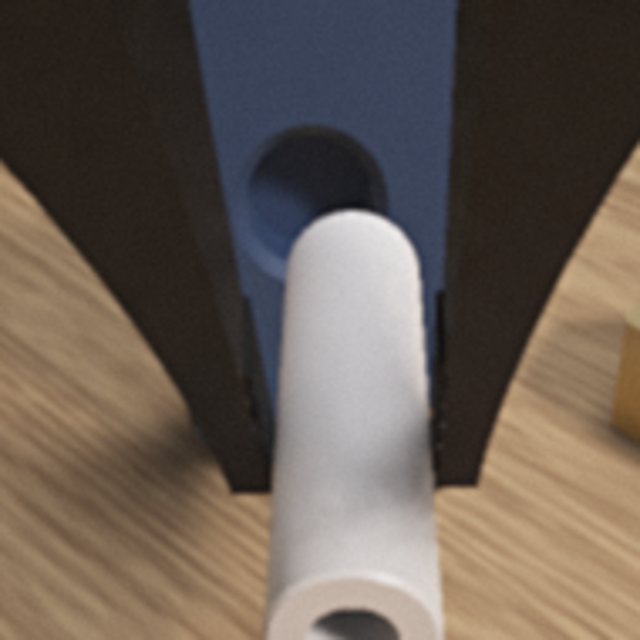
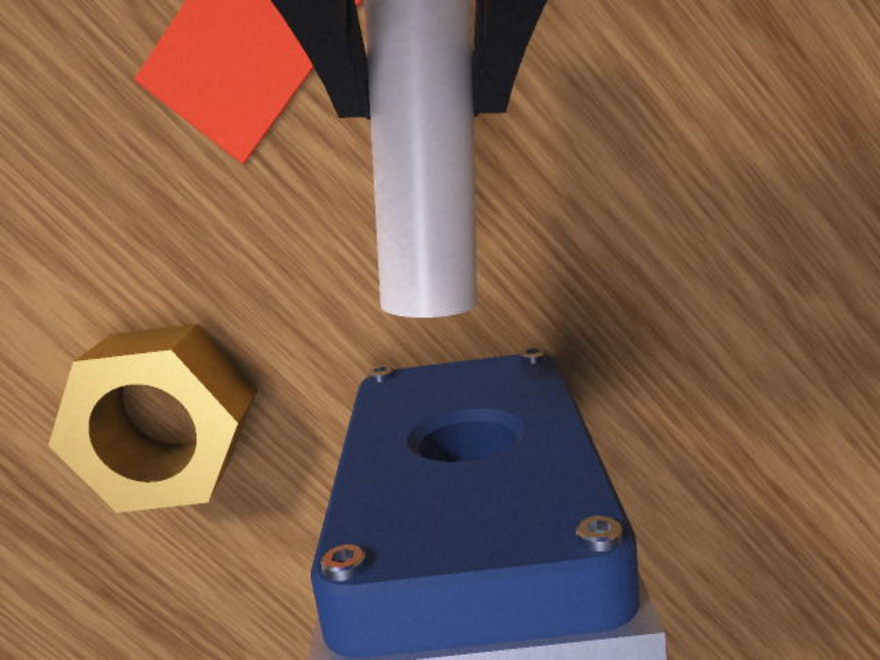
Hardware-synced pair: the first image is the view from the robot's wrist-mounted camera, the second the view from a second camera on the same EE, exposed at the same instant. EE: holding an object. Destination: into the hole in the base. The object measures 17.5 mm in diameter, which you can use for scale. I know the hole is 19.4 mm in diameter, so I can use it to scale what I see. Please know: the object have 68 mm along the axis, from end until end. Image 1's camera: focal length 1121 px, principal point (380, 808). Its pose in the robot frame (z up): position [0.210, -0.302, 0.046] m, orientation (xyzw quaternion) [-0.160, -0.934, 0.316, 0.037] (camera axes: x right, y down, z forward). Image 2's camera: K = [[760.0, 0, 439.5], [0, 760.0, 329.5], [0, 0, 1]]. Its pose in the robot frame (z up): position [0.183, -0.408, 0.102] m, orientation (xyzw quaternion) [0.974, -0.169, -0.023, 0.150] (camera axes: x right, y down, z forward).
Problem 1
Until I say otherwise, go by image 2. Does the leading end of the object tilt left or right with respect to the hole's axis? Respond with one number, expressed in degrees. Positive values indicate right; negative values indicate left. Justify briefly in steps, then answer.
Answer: Leading end at (428, 303)
30 mm back along its center line: (422, 133)
If it were straight, that would be at (405, 134)
The difference has a component of 17.2 px right
At about 5.9 px/mm, that's 17.2 / 5.9 = 2.9 mm
Its rear end leans asin(2.9 / 30) = 6° that way, so its leading end points left
So: -6
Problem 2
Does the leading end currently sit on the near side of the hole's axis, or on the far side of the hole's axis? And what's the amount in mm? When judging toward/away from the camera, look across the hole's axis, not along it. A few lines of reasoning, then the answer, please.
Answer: Image 2: leading end at (428, 303), hole at (465, 433)
Image 1: leading end at (352, 279), hole at (311, 209)
Let g be the gap along the axis, d the offset away from image 2's camera, and s the offset to the right in image 2
s ≈ -3.7 mm
In image 2 it looks 23.9 mm out along the axis: 0.9 g + 0.43 d + 0.01 s = 23.9
In image 1 it looks 8.9 mm out along the axis: 0.42 g + 0.91 d - 0.05 s = 8.9
Solving: g = 28.3 mm, d = -3.5 mm
So: Near side, 3.5 mm
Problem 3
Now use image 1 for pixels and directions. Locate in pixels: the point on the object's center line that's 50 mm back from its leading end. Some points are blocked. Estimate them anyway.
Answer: (353, 522)
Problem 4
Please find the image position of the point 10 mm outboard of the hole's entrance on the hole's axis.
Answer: (316, 242)
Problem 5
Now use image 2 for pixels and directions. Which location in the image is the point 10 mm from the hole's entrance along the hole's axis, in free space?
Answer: (459, 386)
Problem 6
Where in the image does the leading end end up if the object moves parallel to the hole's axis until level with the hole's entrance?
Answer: (447, 442)
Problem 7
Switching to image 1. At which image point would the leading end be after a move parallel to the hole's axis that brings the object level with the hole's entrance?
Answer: (334, 184)
